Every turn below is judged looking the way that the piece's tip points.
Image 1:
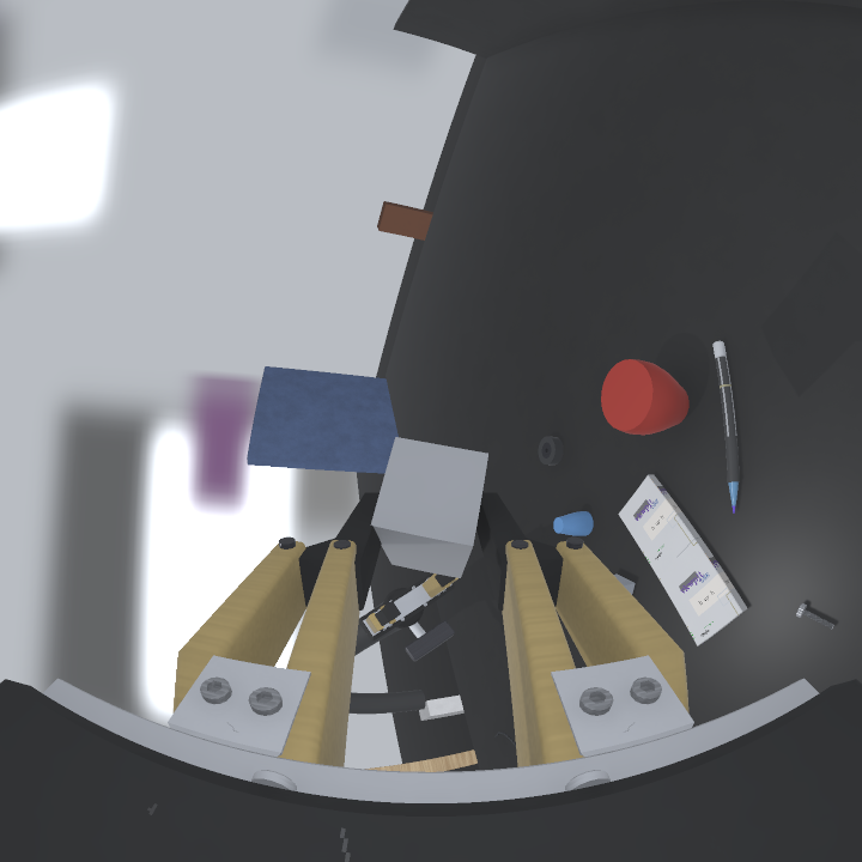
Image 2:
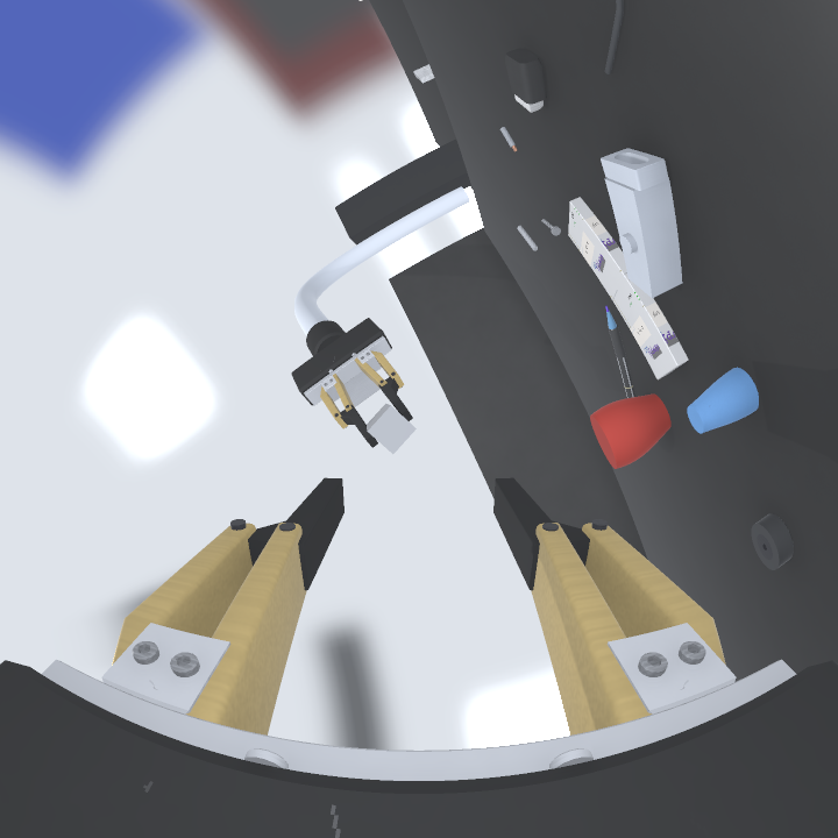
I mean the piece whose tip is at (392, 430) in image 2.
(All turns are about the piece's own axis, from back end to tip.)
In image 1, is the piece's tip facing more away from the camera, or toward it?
Away
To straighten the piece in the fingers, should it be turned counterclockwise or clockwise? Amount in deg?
12° counterclockwise
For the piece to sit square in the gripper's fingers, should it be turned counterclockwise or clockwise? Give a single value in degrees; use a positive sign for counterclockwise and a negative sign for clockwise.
12
